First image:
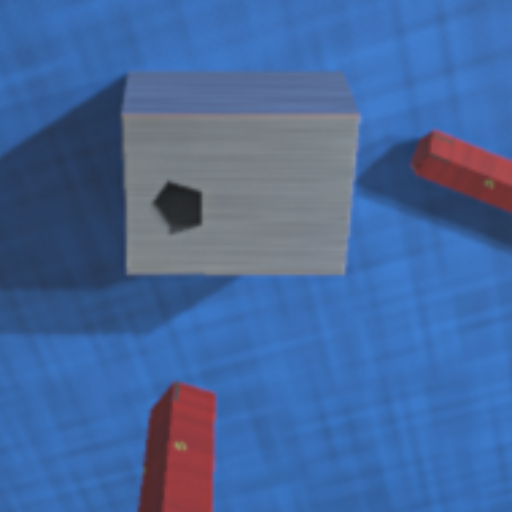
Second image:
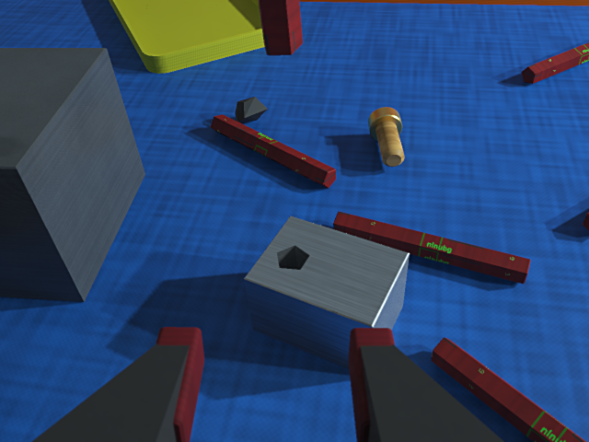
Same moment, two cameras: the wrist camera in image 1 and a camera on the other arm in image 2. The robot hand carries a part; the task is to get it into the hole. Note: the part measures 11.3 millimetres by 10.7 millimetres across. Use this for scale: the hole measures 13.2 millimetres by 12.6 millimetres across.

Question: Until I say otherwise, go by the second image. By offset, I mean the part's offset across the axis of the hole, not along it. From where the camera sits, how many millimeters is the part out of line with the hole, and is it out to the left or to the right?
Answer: 2.5 mm, to the right
